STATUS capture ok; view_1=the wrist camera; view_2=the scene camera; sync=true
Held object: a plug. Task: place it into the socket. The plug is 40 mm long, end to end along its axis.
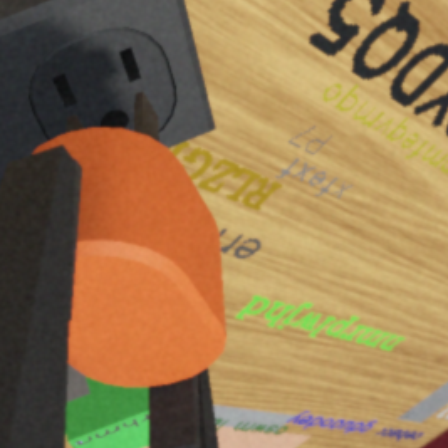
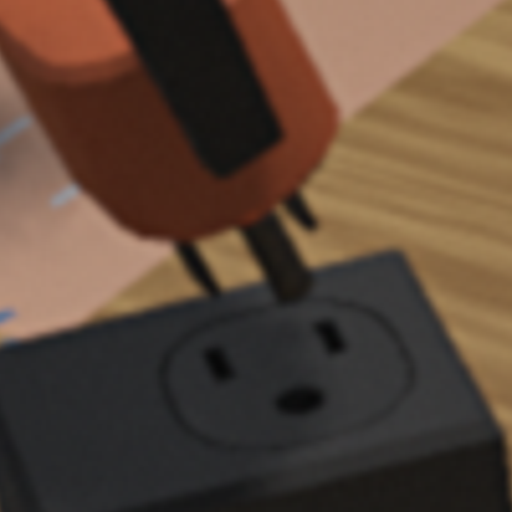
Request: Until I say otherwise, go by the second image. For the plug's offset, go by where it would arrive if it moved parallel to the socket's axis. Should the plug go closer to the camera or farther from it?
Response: Closer
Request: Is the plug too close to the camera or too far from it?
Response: Too far
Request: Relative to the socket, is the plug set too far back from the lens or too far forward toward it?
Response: Too far back from the lens, 1.1 mm.
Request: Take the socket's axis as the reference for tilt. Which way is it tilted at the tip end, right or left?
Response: right
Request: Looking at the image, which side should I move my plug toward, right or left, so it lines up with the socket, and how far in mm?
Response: Left, 0.7 mm
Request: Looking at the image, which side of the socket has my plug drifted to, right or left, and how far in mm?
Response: Right, 0.7 mm
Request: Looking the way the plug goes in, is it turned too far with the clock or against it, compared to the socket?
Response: Against it
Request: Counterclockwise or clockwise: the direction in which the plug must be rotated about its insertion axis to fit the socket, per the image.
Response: clockwise
